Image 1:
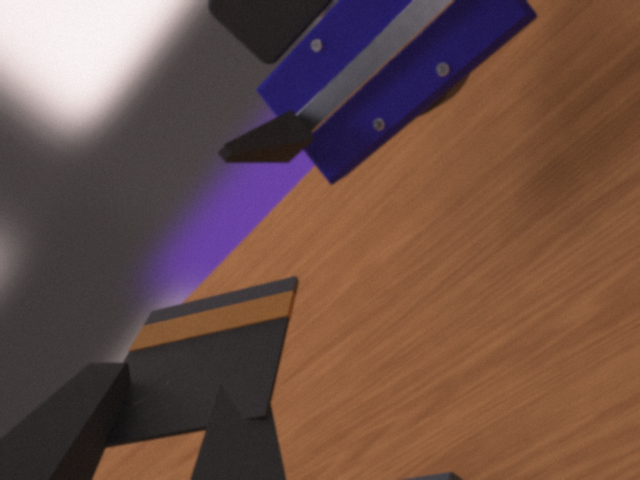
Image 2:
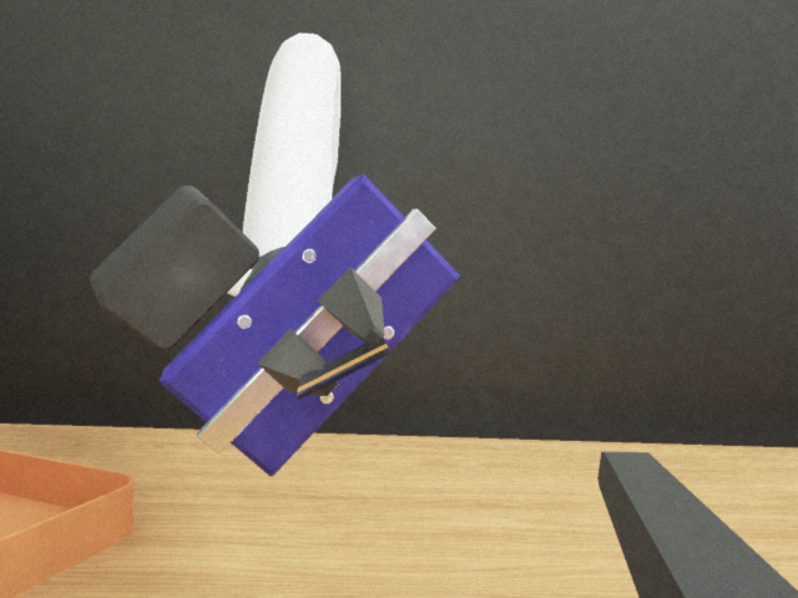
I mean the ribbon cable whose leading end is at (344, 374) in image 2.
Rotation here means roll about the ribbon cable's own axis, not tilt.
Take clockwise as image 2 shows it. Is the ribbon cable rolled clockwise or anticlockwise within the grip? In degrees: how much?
19° clockwise
